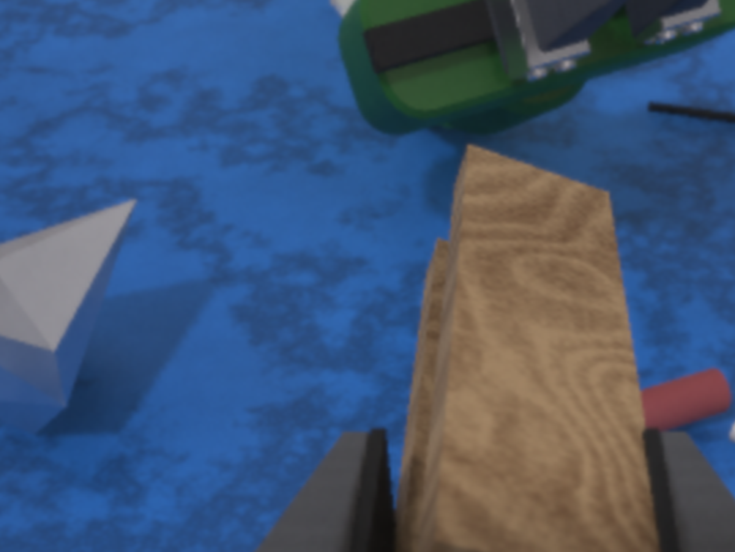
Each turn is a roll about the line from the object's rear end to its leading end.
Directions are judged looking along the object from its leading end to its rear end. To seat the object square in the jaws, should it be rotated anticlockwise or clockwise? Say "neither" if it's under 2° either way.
Clockwise
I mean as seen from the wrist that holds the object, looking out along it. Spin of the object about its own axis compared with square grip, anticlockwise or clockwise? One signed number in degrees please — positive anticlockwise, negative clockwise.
-19
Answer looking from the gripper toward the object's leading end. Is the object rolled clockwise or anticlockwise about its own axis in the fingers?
Clockwise
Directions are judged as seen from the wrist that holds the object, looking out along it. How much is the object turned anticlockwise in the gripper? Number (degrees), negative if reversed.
-19
